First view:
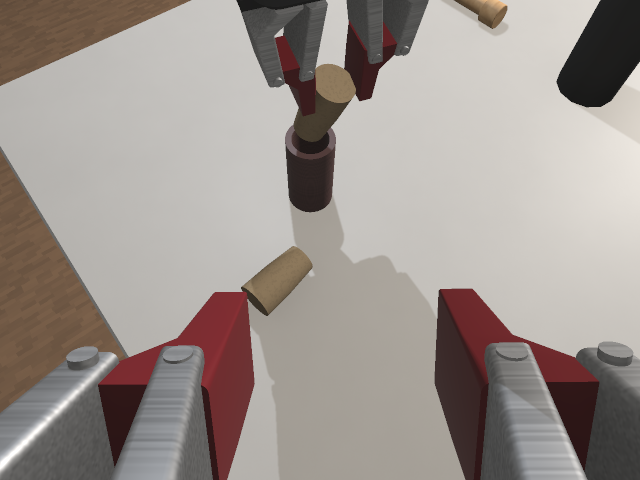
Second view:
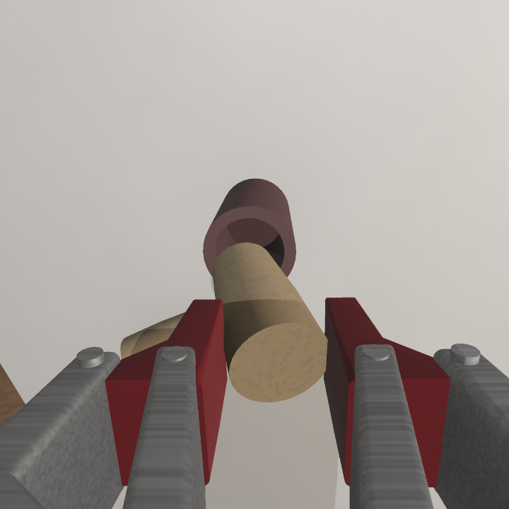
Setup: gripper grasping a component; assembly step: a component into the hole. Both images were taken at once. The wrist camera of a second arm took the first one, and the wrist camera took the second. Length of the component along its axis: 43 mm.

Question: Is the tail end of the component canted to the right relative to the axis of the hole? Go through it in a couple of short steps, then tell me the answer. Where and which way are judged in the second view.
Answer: Tip at [242, 269]
30 mm back along its center line: [267, 330]
If it were straight, that would be at [235, 311]
The difference has a component of 34.8 px to the right
At about 3.92 px/mm, that's 34.8 / 3.92 = 8.9 mm
Its tail end leans asin(8.9 / 30) = 17° that way, so its tip points to the left
Answer: yes
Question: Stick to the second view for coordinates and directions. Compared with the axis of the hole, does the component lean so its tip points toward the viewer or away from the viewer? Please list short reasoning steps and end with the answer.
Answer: Tip at [242, 269]
30 mm back along its center line: [267, 330]
If it were straight, that would be at [235, 311]
The difference has a component of 16.4 px away from the viewer
At about 3.53 px/mm, that's 16.4 / 3.53 = 4.6 mm
Its tail end leans asin(4.6 / 30) = 9° that way, so its tip points toward the viewer
Answer: toward
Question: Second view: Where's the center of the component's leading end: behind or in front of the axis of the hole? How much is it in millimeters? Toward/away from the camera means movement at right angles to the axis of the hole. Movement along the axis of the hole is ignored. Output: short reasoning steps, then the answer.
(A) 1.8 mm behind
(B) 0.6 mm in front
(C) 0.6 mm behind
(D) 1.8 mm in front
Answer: The second view: tip at [242, 269], hole at [249, 252]
The first view: tip at [309, 127], hole at [310, 138]
Let g be the gap along the axis, d the offset away from the second view's camera, and s the offset to the right in the second view
s ≈ -1.1 mm
In the second view it looks 5.8 mm out along the axis: 0.32 g + 0.95 d + 0.01 s = 5.8
In the first view it looks 6.6 mm out along the axis: 0.64 g - 0.76 d + 0.11 s = 6.6
Solving: g = 12.7 mm, d = 1.8 mm
Answer: A
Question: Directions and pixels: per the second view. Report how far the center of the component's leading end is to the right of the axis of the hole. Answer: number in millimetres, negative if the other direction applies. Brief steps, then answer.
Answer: Tip at [242, 269], hole at [249, 252]
Gap along the axis ≈ 12.7 mm
Pushed straight in, it lands at [245, 256]
Its miss has a component of 3.3 px to the left
Scale that way ≈ 2.91 px/mm
Offset = 3.3 / 2.91 = 1.1 mm
Answer: -1.1
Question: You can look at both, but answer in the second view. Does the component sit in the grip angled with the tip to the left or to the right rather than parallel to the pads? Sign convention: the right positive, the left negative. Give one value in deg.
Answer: -15
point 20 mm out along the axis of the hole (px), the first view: [310, 116]
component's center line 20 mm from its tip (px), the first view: [320, 108]
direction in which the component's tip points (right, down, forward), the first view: [-0.33, 0.35, 0.87]
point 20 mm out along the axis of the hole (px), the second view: [246, 273]
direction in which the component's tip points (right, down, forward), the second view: [-0.23, -0.49, 0.84]
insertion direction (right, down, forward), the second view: [0.04, -0.32, 0.95]
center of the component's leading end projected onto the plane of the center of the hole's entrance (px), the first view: [309, 141]
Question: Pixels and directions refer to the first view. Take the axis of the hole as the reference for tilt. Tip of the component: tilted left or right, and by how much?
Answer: Left by 18°
